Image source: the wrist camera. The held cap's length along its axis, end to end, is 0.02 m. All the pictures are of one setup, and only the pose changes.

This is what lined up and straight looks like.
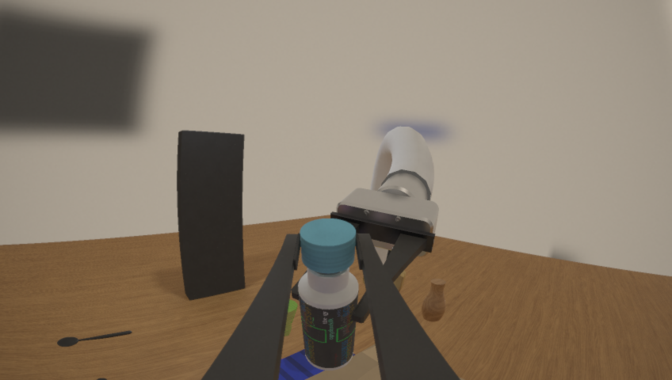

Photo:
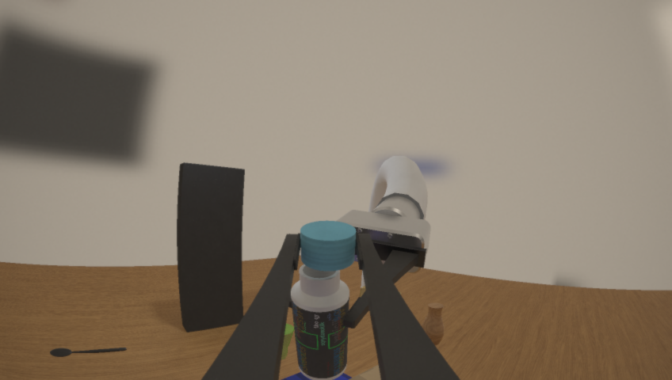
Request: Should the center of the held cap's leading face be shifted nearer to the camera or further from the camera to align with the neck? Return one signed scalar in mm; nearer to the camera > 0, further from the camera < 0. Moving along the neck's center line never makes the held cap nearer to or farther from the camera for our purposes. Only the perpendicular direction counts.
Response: -8.5

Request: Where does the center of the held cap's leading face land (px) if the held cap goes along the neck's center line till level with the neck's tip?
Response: (327, 275)

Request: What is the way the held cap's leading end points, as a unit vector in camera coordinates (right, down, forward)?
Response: [-0.03, 0.98, 0.22]

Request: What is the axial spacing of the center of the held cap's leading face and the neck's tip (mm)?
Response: 12.9 mm

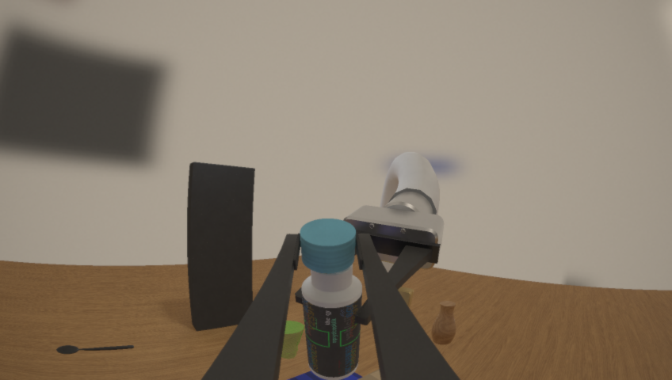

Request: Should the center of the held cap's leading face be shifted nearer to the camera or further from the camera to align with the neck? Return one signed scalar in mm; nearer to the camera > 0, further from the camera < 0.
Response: -2.3

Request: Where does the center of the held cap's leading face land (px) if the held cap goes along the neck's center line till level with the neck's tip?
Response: (328, 265)

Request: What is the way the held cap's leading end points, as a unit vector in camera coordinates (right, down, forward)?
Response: [-0.01, 0.93, 0.36]

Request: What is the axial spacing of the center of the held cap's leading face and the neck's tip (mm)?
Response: 5.9 mm

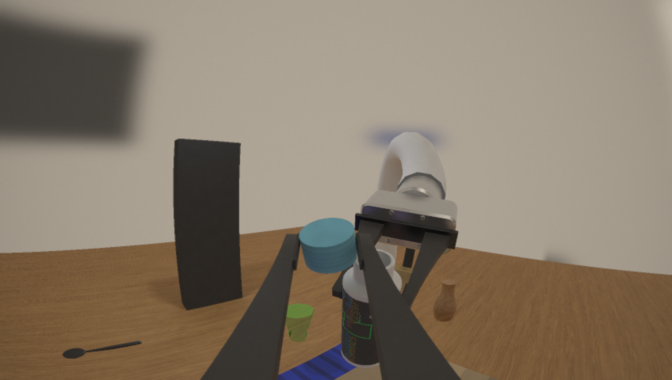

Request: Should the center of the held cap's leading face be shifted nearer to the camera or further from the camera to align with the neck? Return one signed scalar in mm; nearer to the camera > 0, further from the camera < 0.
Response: -6.3

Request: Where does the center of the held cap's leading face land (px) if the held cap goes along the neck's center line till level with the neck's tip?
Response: (330, 262)

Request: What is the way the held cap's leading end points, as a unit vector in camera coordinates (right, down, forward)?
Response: [0.12, 0.92, 0.38]

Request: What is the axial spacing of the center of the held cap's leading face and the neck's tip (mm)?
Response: 4.5 mm

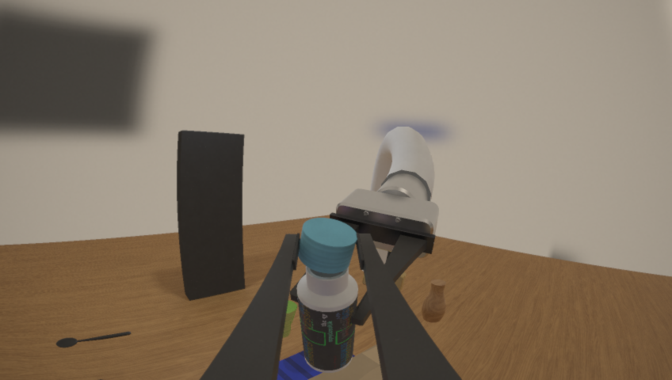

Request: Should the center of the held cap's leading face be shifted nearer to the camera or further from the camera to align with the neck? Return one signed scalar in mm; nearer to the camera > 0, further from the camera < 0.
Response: 2.4

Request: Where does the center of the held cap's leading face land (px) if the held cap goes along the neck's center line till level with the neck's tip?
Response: (324, 264)

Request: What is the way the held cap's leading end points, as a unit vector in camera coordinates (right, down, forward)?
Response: [-0.21, 0.92, 0.34]

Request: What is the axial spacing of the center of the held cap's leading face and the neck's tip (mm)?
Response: 5.8 mm

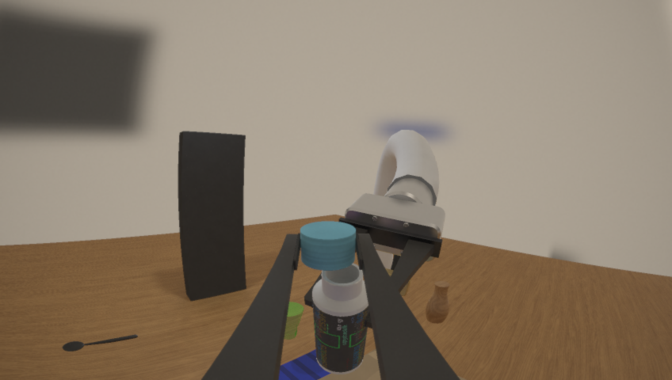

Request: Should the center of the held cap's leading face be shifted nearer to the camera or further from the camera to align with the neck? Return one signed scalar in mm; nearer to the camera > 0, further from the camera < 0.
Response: -2.6

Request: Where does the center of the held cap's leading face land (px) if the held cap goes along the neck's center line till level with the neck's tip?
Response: (328, 274)

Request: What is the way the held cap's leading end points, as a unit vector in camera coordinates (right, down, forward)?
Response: [-0.01, 0.98, 0.19]

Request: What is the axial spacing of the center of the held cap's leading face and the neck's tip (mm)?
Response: 13.3 mm

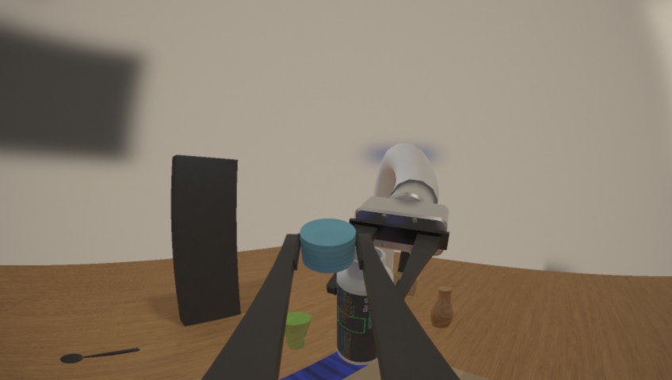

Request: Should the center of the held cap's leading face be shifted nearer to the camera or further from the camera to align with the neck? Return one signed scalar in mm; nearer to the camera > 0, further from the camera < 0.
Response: -15.4

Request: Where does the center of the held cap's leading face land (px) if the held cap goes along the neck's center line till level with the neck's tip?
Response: (328, 264)

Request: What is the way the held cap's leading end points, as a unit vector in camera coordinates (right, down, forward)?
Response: [-0.01, 0.93, 0.36]

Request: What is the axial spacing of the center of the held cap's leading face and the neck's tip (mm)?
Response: 5.6 mm
